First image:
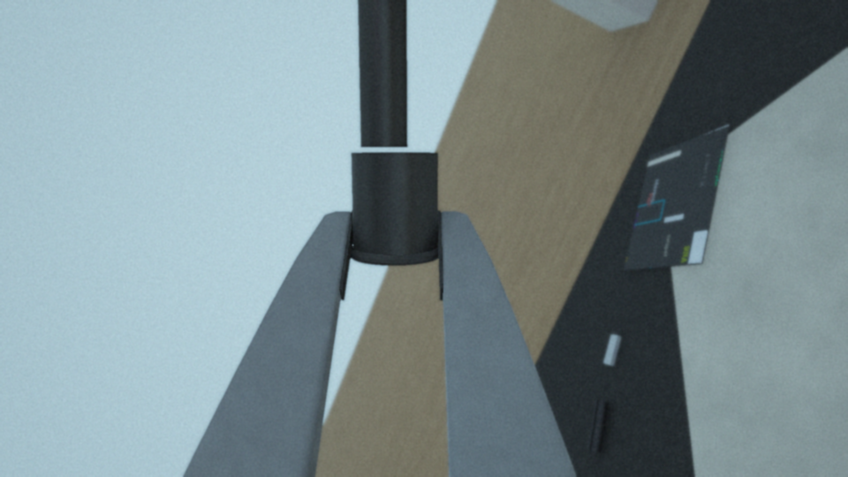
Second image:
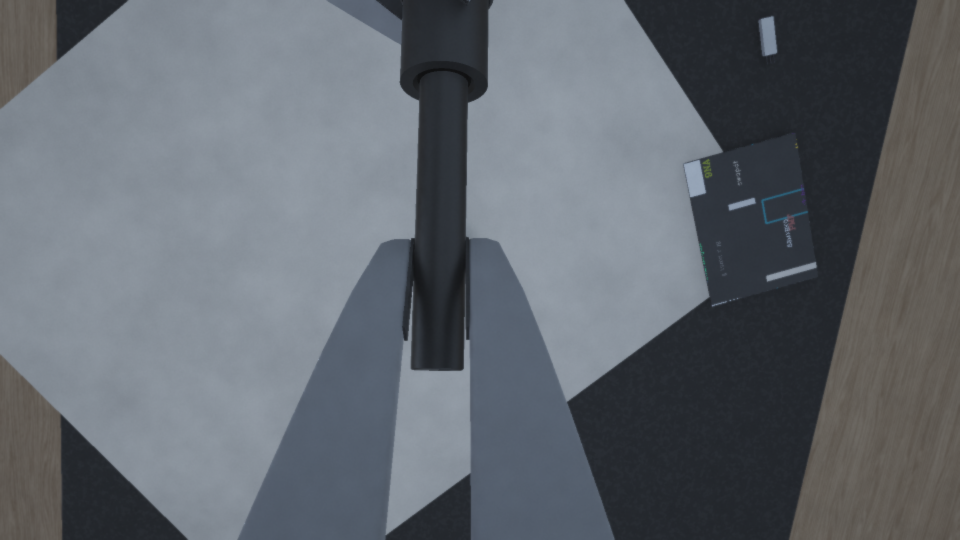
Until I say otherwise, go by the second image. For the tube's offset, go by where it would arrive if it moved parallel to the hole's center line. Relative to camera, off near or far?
Near
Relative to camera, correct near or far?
Far
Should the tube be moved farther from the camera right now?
Yes
